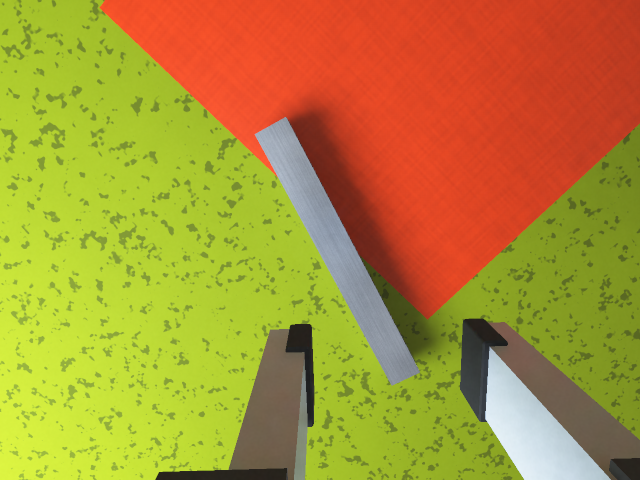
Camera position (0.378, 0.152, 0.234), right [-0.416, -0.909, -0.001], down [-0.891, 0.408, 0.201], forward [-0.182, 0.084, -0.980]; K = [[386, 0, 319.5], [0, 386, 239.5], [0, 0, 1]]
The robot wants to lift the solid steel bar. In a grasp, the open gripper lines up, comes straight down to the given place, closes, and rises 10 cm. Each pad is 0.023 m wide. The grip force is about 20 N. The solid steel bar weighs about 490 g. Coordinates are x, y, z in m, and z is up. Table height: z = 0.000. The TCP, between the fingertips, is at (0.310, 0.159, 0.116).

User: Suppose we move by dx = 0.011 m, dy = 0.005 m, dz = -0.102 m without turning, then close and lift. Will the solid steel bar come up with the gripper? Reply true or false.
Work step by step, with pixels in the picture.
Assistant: Open fingertips: (300, 259) and (384, 257)
Their height above the table: 0.014 m
Way in: clear.
The fingers overlap it by 0.005 m from their tips.
Width at the pads: 0.032 m
Once gripped, the pads press on it head-on.
Weight: about 490 g
Center of mass: (341, 256), 0.000 m horizontally from the middle of where it's gripped
The pads can hold that.
Answer: true

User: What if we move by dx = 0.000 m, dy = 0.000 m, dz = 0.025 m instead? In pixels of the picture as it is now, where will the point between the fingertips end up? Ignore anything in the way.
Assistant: (402, 403)

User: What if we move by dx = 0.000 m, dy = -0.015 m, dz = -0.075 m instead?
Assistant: (389, 274)
